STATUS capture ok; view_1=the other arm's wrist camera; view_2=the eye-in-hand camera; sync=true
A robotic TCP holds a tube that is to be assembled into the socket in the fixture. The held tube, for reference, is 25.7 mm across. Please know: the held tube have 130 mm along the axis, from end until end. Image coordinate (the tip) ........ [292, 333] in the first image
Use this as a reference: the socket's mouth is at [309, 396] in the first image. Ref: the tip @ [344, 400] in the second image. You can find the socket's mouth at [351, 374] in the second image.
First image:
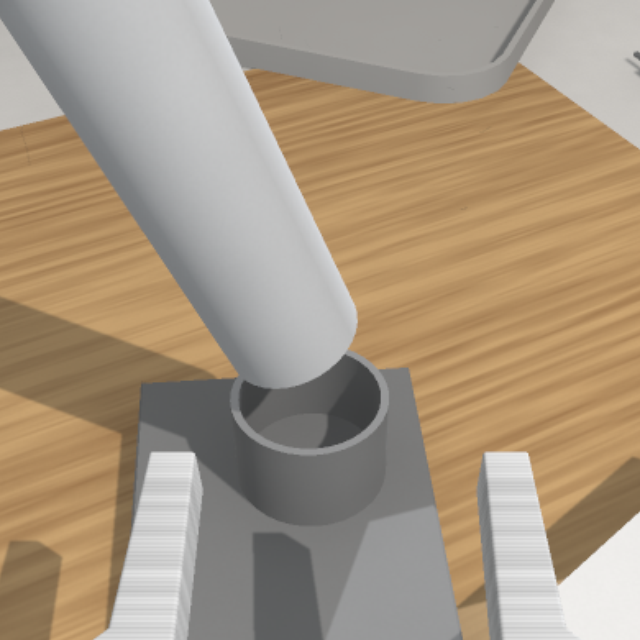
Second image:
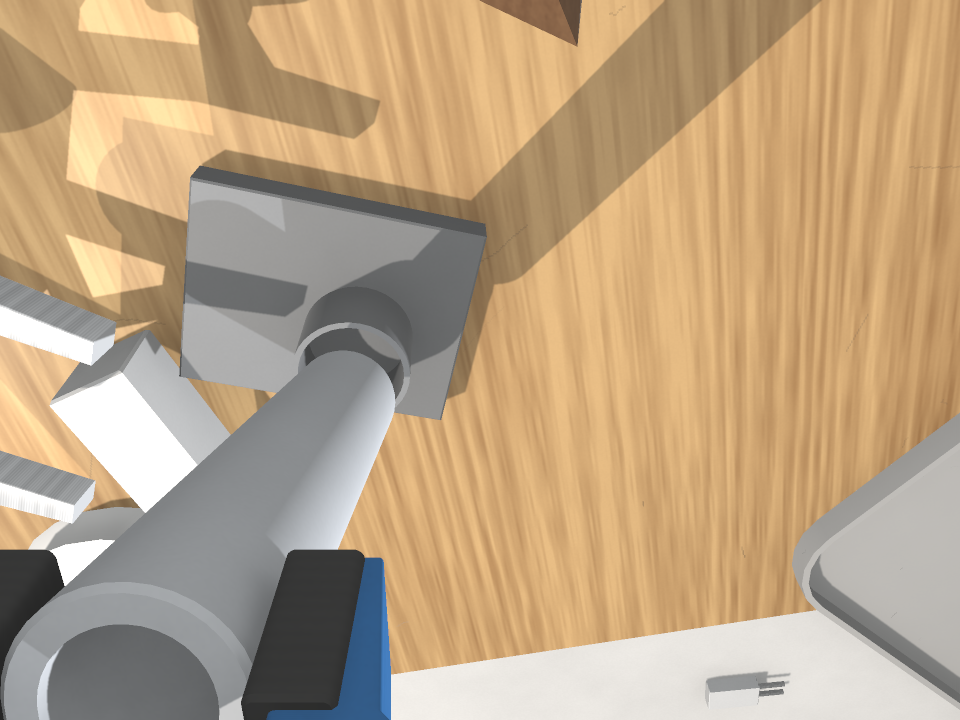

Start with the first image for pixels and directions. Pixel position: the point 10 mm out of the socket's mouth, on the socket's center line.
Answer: [308, 359]

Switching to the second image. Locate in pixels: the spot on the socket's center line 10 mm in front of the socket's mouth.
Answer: [347, 394]

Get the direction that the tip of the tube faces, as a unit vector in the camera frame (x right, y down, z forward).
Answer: [0.00, -0.18, 0.98]

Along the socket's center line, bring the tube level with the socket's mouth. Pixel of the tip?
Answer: [351, 364]

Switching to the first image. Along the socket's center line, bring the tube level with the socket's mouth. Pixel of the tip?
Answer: [295, 398]

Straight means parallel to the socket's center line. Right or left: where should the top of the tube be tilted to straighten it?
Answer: right

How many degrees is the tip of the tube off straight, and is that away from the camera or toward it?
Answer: 8°, away from the camera

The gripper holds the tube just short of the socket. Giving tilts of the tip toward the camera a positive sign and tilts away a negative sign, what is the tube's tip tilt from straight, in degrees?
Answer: -8°
